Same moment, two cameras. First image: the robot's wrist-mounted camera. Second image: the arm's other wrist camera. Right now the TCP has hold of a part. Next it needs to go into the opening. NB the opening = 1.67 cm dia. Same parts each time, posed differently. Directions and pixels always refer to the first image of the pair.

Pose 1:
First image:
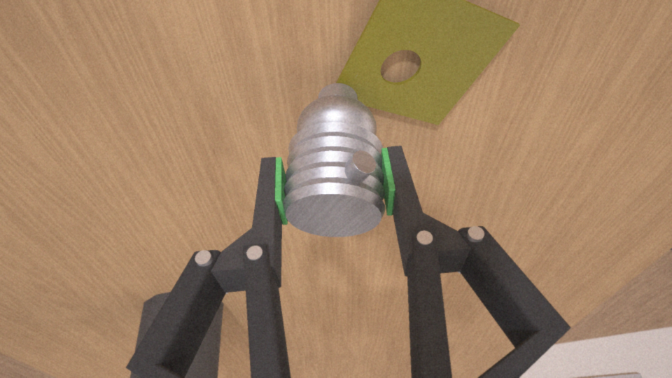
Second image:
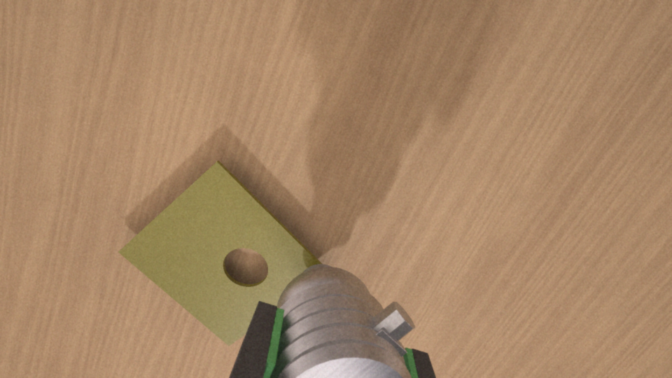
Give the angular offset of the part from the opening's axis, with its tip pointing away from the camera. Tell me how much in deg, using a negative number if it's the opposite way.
-4

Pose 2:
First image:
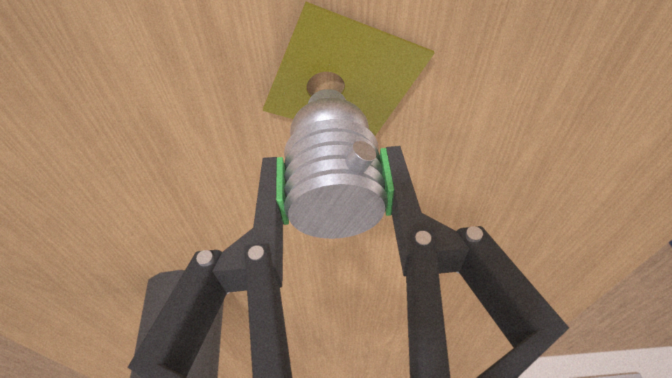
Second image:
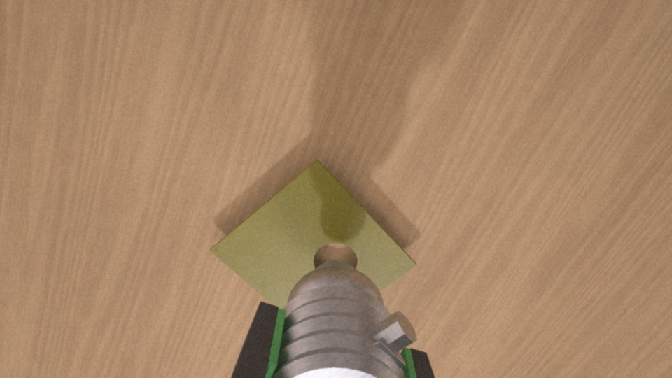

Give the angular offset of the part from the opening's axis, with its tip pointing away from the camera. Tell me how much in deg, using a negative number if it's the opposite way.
0

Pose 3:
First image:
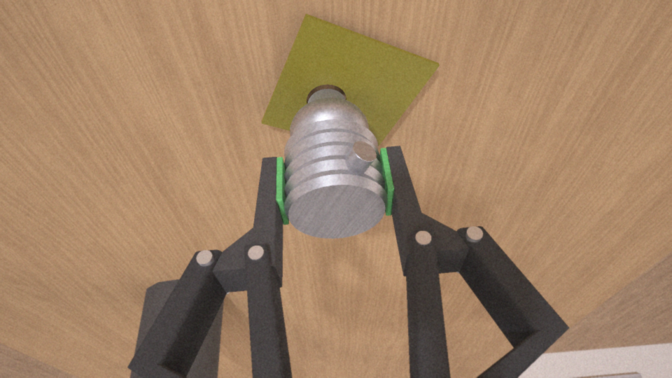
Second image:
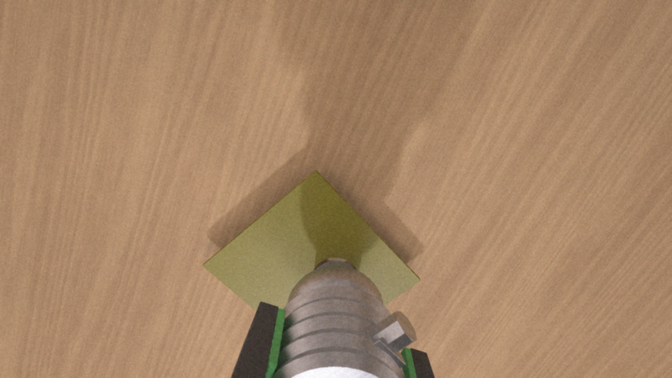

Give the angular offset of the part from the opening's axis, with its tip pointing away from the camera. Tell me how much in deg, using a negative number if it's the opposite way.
0

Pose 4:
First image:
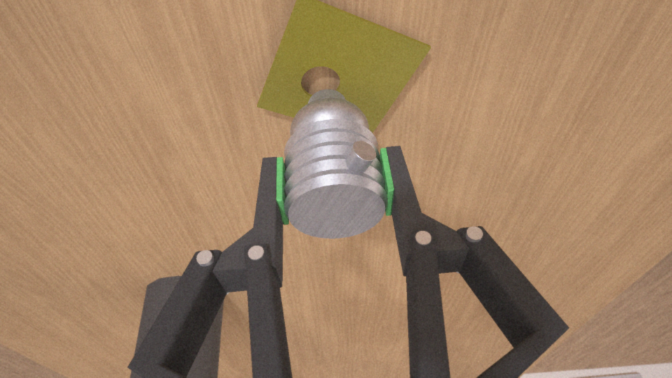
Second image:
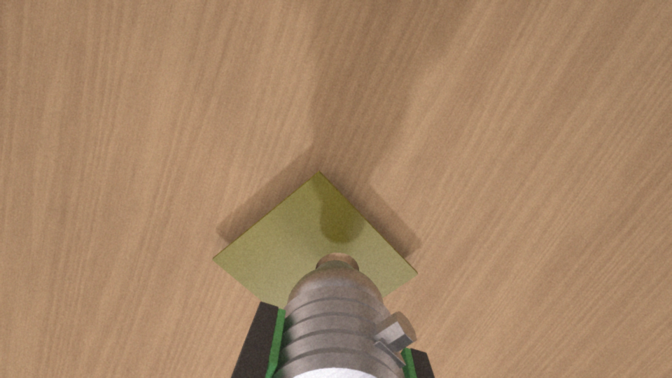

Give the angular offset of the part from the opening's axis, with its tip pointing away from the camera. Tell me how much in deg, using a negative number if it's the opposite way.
-2

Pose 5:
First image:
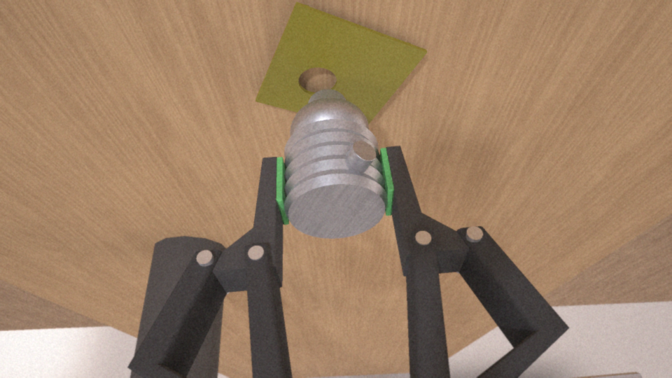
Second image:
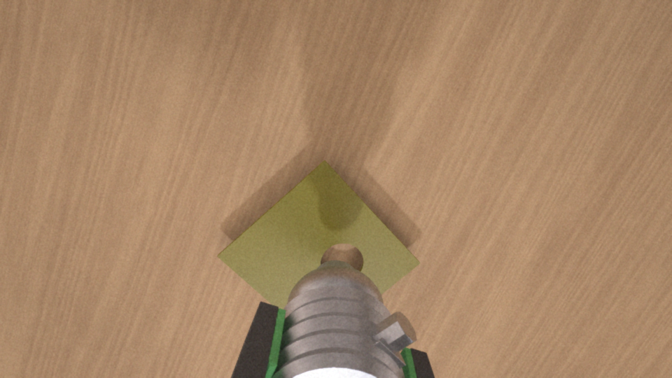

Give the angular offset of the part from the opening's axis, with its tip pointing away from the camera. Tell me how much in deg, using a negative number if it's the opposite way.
7

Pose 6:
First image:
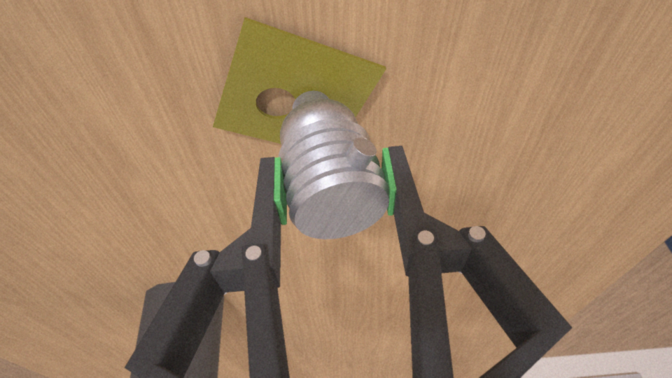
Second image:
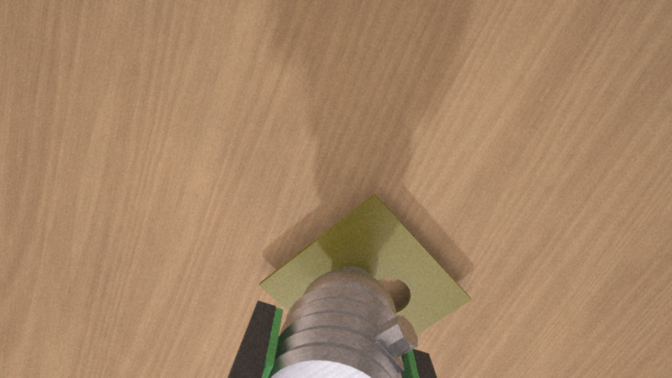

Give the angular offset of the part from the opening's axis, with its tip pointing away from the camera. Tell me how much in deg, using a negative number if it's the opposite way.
1
